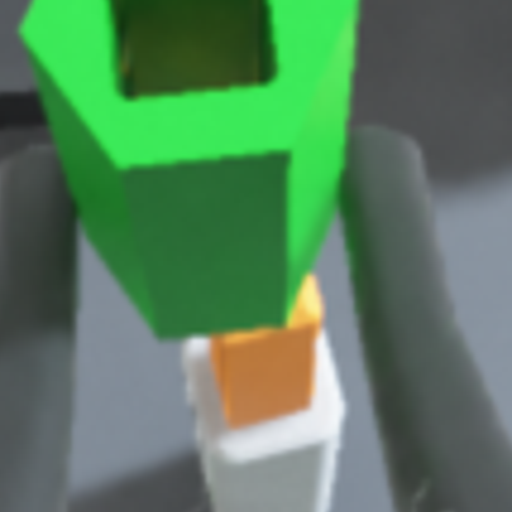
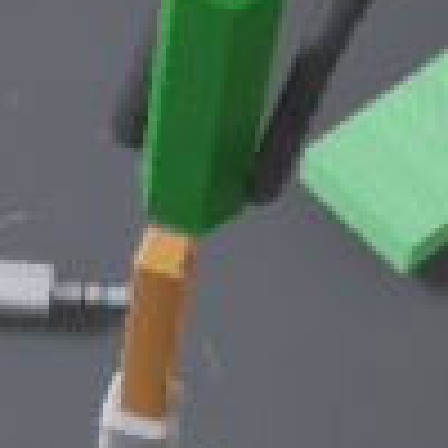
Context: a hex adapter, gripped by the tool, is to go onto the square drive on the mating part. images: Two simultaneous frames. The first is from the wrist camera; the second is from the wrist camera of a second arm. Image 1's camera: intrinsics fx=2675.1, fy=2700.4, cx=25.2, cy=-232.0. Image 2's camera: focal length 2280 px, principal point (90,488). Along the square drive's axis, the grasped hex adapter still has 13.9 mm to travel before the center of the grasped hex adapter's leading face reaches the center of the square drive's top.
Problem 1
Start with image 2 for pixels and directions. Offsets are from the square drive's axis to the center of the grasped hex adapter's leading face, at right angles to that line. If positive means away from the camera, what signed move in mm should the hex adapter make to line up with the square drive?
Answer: +1.1 mm

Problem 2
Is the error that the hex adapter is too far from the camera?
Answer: No

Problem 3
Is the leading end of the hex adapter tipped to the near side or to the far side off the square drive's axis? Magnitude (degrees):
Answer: 0.0 degrees

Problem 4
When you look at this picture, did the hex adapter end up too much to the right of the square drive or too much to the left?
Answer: right

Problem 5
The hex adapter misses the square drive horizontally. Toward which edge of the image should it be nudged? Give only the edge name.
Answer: left

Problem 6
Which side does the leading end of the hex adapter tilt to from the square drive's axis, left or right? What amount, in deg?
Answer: 0.0 degrees

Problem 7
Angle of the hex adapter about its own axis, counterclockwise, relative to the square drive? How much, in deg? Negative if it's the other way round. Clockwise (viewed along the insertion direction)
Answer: -8.2

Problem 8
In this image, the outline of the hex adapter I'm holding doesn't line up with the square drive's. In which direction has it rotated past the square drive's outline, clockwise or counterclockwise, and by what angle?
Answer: Clockwise, 8.2°.
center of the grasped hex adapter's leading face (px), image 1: (211,226)
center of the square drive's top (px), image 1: (257,278)
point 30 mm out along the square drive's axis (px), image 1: (253,158)
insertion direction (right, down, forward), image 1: [0.09, 0.37, 0.93]
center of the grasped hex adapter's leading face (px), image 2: (192,192)
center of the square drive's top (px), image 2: (166,248)
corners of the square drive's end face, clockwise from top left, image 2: (152,226), (191,238), (179,270), (140,258)
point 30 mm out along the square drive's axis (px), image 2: (187,97)
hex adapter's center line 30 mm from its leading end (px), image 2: (217,27)
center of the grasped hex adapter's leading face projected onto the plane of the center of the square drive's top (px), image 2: (182,258)
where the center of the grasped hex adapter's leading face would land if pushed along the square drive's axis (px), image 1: (216,276)
